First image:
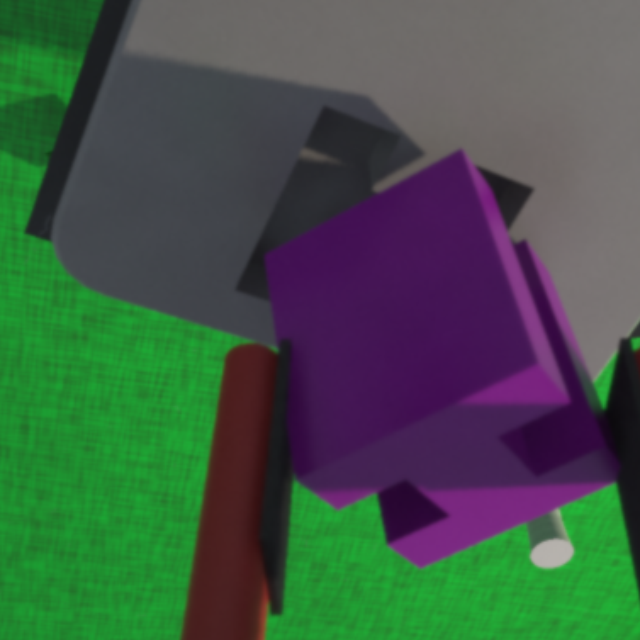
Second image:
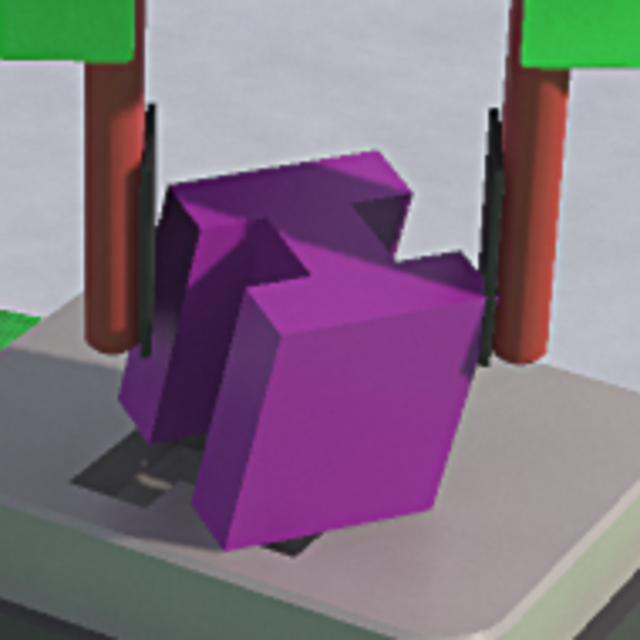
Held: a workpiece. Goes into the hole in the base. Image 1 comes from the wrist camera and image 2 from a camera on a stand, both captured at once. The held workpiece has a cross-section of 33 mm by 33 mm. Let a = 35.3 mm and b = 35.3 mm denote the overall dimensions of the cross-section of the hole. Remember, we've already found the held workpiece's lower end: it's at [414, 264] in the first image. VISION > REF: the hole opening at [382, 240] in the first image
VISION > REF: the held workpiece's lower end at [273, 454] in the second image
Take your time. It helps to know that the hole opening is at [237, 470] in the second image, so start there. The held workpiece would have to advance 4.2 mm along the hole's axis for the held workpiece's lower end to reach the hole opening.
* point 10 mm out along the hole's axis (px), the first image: [387, 277]
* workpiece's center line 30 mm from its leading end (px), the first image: [458, 425]
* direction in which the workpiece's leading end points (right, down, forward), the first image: [-0.19, -0.70, 0.69]
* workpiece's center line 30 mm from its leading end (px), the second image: [318, 287]
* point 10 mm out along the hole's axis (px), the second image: [244, 408]
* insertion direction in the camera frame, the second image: [-0.04, 0.87, 0.49]
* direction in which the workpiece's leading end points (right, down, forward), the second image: [-0.11, 0.74, 0.67]
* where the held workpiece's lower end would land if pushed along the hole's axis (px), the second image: [270, 480]
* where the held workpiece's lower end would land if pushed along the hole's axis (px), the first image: [411, 249]
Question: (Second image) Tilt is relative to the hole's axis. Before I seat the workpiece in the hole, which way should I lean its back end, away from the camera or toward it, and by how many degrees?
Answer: Away from the camera, by 11.6 degrees.
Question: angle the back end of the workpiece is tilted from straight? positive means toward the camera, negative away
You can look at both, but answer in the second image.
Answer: +11.6°
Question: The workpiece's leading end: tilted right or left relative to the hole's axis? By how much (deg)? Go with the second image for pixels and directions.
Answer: left, 6.3 degrees
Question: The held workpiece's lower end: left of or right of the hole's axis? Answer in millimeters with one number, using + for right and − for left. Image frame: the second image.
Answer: +5
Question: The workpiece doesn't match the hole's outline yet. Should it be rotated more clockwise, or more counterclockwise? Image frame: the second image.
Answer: It should be rotated more counterclockwise.
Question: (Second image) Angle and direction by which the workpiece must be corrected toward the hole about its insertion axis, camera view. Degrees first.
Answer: 33.6° counterclockwise
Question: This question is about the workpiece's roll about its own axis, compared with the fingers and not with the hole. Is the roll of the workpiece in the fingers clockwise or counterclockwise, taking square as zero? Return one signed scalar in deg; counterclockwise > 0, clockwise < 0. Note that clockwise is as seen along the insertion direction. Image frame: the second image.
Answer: +29.2
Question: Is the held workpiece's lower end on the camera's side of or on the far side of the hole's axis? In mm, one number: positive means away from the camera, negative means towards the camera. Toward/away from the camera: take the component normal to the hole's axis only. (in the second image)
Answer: -2
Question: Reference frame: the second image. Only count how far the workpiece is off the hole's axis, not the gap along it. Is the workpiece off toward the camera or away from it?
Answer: toward
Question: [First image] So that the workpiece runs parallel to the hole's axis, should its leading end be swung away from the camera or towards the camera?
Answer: away
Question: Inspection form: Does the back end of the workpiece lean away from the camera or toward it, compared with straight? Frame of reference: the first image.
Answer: The back end leans 12.5° away from the camera.
